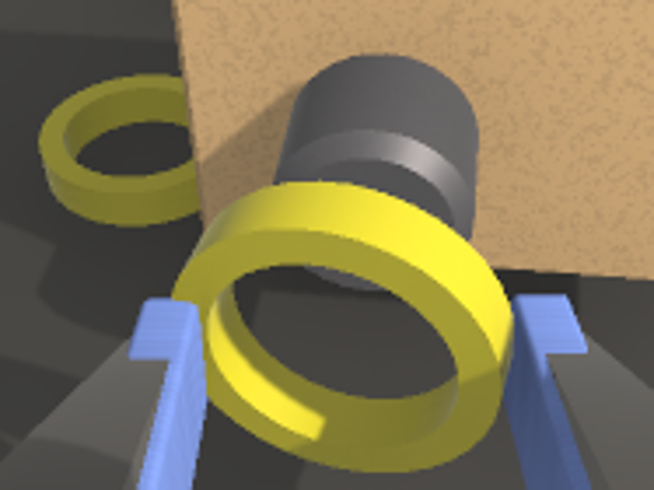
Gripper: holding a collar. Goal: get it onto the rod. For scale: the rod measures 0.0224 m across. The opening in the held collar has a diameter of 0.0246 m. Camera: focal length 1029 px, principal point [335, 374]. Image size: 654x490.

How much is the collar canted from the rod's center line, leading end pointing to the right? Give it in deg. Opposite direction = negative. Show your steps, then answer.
Leading end at [350, 314]
10 mm back along its center line: [320, 388]
If it were straight, that would be at [338, 392]
The difference has a component of 17.9 px to the left
At about 10.88 px/mm, that's 17.9 / 10.88 = 1.6 mm
Its rear end leans asin(1.6 / 10) = 9° that way, so its leading end points to the right
Answer: 9
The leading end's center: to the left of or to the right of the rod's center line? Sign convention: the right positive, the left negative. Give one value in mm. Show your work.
Leading end at [350, 314], rod at [369, 228]
Gap along the axis ≈ 13.8 mm
Pushed straight on, it lands at [365, 222]
Its miss has a component of 4.9 px to the left
Scale that way ≈ 9.34 px/mm
Offset = 4.9 / 9.34 = 0.5 mm
Answer: -0.5
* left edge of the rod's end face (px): [284, 215]
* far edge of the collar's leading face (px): [335, 414]
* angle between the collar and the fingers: 23°
